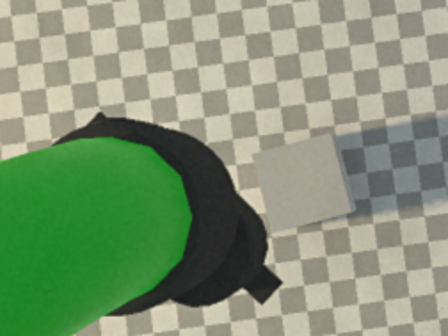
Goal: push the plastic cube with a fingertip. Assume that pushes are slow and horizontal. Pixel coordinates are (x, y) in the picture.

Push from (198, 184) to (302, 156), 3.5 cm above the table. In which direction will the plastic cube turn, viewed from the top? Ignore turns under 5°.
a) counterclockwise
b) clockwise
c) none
b
